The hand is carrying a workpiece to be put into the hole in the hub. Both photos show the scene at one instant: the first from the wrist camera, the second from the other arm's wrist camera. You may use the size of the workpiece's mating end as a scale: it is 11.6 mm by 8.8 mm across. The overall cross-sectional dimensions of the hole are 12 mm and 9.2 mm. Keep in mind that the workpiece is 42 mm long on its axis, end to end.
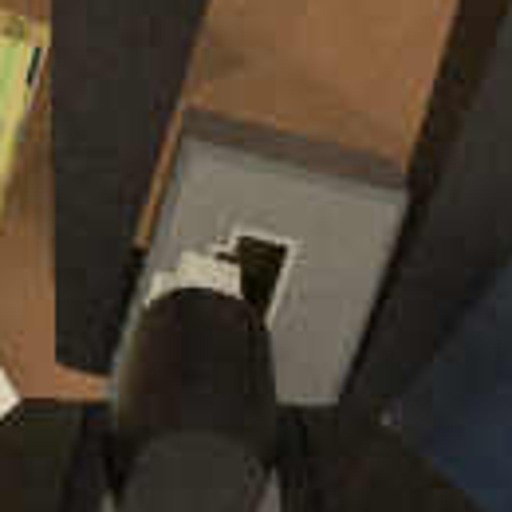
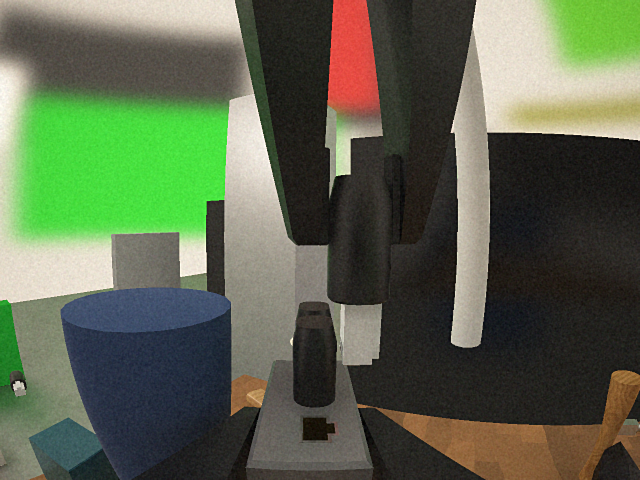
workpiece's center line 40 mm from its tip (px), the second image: [359, 188]
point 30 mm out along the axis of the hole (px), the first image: [260, 380]
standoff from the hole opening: 26.5 mm
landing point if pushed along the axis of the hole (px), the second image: [349, 441]
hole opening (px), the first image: [252, 278]
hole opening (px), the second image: [315, 428]
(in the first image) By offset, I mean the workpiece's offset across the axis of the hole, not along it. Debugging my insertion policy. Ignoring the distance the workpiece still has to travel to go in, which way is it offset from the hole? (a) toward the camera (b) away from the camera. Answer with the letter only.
a
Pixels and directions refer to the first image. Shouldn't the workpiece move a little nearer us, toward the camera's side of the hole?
No
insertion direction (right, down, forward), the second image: [-0.01, 1.00, 0.05]
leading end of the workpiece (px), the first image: [196, 301]
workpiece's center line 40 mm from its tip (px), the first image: [192, 487]
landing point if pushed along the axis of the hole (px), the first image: [198, 219]
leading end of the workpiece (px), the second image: [354, 355]
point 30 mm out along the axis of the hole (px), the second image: [315, 334]
